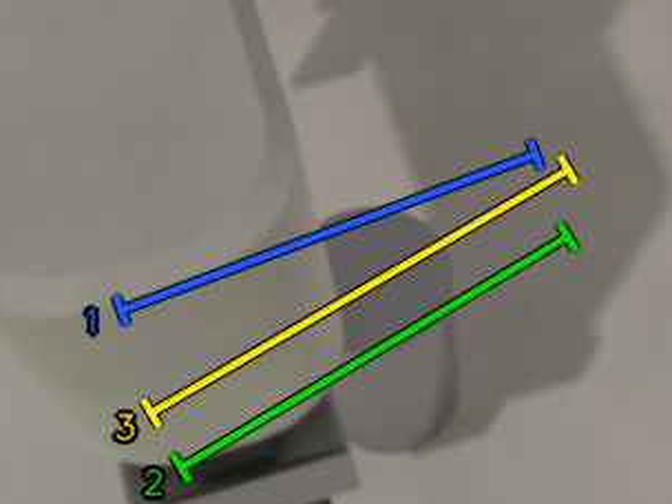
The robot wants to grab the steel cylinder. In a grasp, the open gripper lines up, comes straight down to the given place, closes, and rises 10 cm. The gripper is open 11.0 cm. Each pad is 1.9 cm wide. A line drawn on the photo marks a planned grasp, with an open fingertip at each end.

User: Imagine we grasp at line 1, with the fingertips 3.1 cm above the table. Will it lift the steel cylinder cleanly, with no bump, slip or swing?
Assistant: No.
